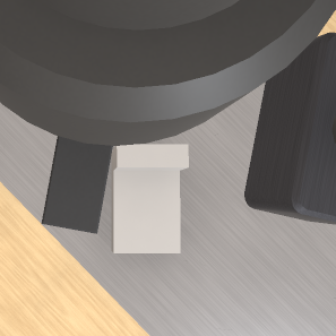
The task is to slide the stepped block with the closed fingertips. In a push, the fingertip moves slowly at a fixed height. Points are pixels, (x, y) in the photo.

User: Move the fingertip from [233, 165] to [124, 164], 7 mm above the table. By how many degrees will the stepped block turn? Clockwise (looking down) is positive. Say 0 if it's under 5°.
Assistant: -47
